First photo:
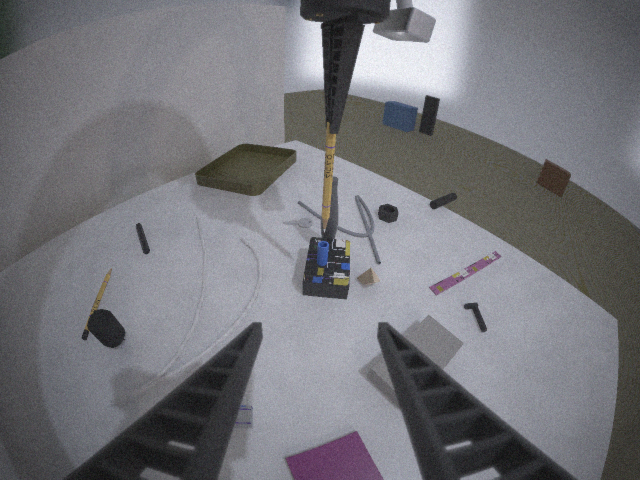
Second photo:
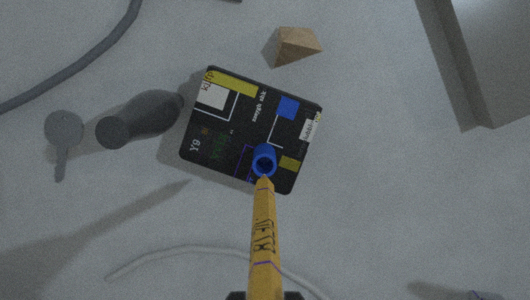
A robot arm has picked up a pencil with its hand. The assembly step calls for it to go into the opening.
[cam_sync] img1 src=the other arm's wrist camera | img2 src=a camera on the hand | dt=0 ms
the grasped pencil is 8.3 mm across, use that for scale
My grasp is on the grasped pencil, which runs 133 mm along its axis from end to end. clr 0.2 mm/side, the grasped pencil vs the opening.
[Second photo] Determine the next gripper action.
It's lined up and straight, so guide it straight in.
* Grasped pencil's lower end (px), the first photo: [324, 232]
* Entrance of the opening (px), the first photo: [323, 244]
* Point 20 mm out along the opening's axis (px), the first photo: [324, 230]
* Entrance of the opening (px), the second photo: [264, 165]
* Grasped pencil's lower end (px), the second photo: [264, 174]
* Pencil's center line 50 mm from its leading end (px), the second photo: [264, 210]
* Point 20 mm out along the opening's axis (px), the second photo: [264, 176]
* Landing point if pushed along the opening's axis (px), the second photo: [264, 165]
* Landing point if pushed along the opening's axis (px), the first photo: [323, 244]
